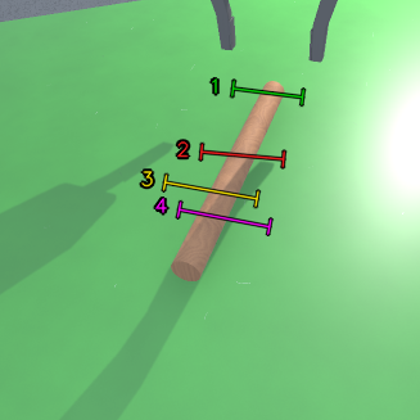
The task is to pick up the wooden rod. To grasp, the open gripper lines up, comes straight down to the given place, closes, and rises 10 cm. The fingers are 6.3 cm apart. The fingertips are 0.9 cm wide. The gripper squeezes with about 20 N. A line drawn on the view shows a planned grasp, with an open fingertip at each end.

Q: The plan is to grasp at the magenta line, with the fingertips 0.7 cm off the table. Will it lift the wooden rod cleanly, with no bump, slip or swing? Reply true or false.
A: true
